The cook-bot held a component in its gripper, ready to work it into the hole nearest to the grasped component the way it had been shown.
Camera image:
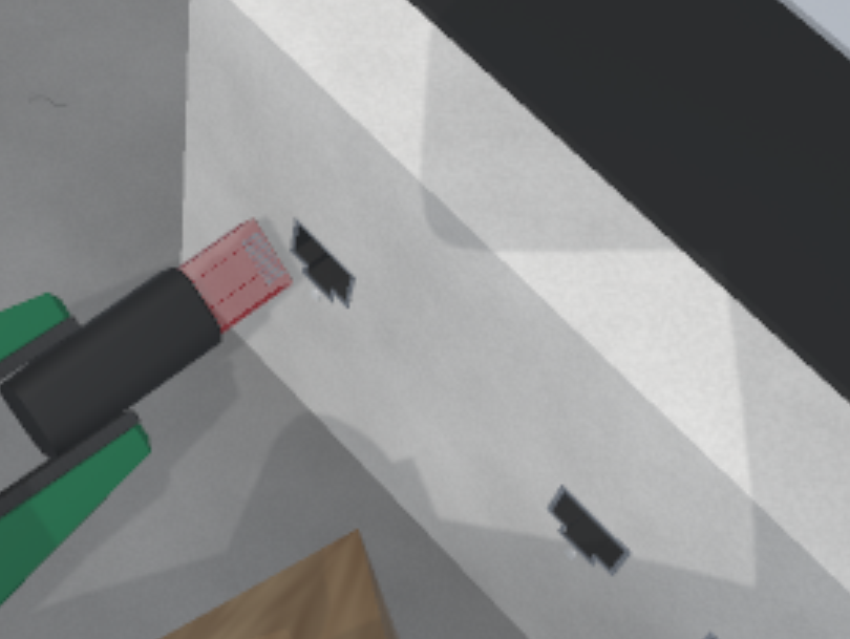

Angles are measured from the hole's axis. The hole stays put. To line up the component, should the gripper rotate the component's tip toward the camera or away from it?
Rotate the tip 5° away from the camera.
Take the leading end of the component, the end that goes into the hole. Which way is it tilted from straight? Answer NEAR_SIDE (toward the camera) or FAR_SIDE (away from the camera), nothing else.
NEAR_SIDE
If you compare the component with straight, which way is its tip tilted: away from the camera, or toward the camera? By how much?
Toward the camera, 5 degrees
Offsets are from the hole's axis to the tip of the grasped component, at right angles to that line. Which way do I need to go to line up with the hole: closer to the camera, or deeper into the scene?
Closer to the camera.
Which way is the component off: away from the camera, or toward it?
away
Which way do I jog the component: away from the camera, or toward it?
toward
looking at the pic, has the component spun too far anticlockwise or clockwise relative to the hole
clockwise
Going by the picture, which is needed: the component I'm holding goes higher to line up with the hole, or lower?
lower
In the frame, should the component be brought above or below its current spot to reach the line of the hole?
Below
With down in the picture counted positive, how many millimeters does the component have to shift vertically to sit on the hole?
6.3 mm
